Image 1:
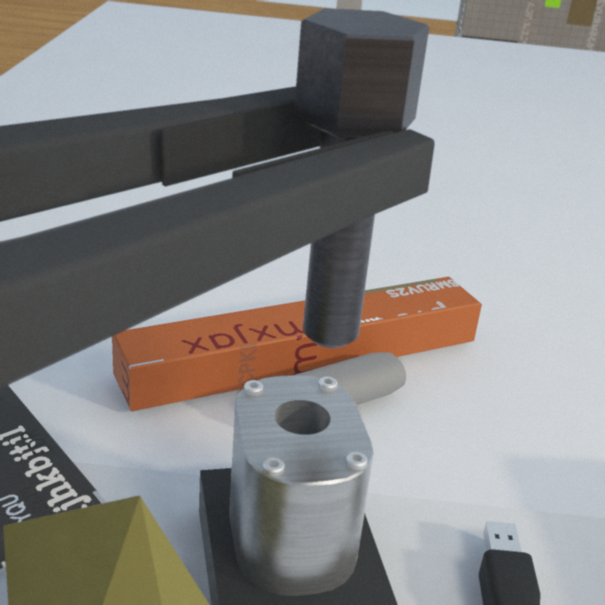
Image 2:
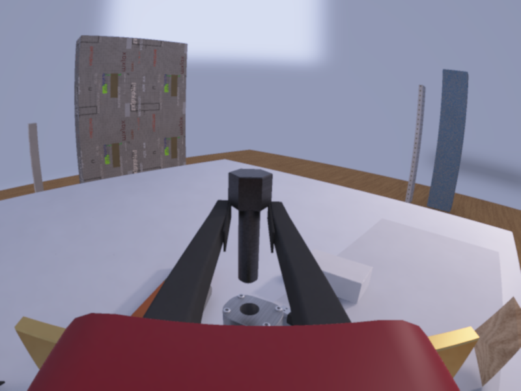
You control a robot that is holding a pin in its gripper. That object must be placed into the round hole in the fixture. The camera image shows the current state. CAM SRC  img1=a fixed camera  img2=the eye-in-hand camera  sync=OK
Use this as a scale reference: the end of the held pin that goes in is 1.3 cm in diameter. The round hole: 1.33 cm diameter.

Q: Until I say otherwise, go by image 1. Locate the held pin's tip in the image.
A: (329, 337)

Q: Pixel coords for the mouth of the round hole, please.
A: (302, 416)

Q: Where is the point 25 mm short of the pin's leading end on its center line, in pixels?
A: (341, 239)

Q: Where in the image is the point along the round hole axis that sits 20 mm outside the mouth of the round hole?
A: (309, 345)

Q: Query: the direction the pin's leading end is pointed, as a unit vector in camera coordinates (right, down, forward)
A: [-0.08, 0.86, 0.50]

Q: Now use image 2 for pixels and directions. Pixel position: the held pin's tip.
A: (247, 279)

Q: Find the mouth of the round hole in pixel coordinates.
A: (249, 308)

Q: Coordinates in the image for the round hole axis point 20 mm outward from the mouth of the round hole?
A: (250, 284)

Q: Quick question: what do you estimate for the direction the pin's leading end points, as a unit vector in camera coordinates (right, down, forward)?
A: [-0.04, 0.95, 0.30]

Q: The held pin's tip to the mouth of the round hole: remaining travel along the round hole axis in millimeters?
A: 18.8 mm

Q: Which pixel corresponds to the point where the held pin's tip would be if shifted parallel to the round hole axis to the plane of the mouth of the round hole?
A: (247, 302)

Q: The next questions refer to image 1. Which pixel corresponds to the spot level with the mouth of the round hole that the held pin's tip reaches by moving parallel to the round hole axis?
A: (322, 403)

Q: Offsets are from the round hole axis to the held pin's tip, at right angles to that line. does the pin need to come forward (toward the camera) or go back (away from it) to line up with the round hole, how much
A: forward, 6.2 mm

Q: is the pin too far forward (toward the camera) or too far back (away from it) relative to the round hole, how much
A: too far back, 6.2 mm

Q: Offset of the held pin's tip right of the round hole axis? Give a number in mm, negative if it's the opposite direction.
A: 4.3

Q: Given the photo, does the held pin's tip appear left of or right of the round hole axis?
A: Right
